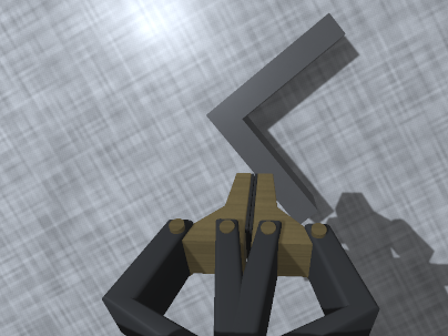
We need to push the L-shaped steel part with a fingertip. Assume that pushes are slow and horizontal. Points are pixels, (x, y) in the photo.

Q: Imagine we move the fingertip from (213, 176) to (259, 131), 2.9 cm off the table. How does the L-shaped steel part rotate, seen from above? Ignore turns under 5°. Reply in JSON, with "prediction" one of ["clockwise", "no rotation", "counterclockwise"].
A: {"prediction": "no rotation"}
